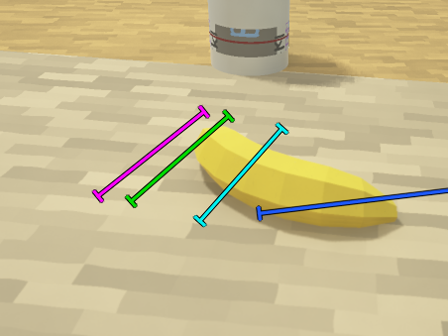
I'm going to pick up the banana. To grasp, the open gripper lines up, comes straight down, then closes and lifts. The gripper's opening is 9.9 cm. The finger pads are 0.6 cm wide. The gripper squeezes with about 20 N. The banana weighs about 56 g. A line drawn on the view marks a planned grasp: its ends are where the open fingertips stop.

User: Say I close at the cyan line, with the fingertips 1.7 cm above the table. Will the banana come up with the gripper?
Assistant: No
